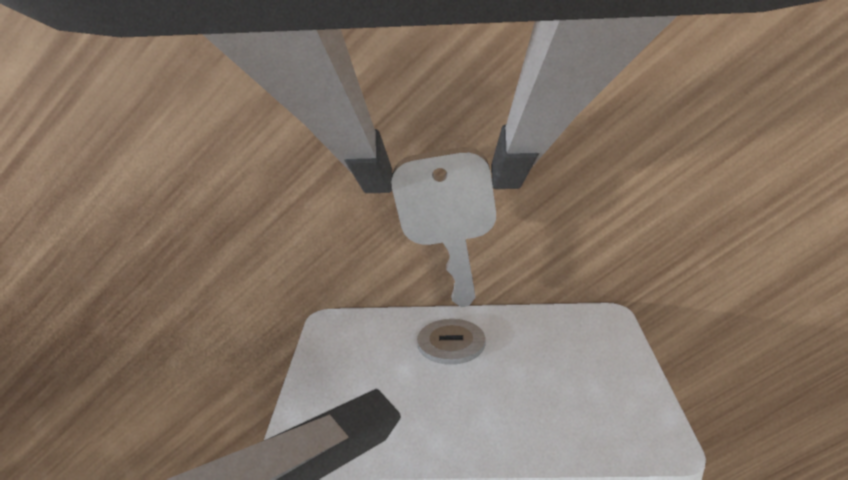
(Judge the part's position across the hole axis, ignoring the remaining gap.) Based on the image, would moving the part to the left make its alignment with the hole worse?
No
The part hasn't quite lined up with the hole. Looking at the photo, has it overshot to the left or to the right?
It has overshot to the right.
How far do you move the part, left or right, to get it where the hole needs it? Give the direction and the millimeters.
4.2 mm left
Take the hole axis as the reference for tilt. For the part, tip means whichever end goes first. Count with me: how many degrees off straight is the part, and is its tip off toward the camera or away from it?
7 degrees, away from the camera.
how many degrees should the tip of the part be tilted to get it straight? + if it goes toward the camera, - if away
+7°
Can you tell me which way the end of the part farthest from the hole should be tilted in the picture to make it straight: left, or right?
Right
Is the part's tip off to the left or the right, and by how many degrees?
The right, 8°
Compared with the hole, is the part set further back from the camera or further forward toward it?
Further back
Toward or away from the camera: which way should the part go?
Toward the camera
